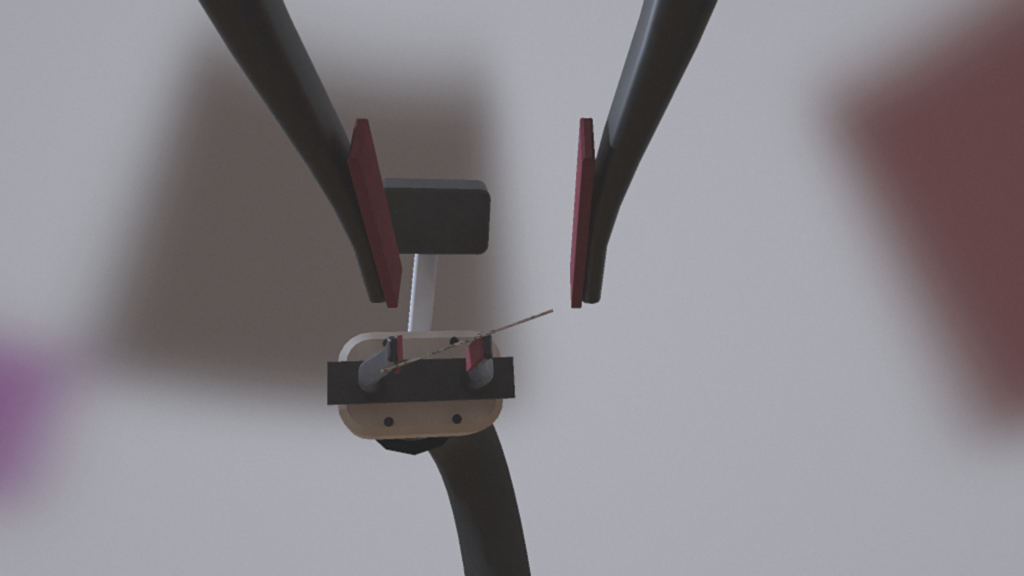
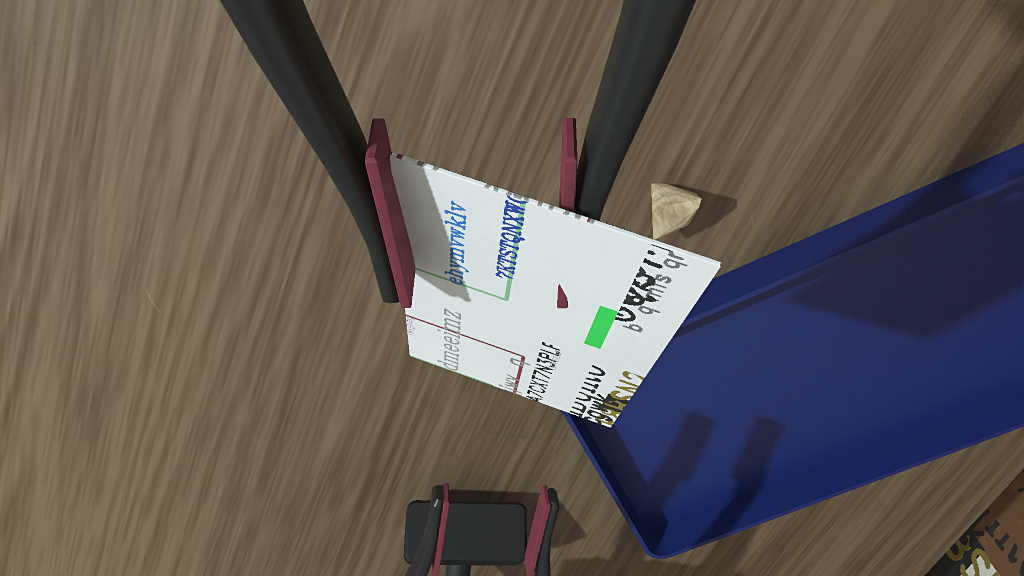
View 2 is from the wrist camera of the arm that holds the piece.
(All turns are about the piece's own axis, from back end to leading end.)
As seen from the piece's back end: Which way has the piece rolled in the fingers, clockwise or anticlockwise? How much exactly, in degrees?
18° clockwise
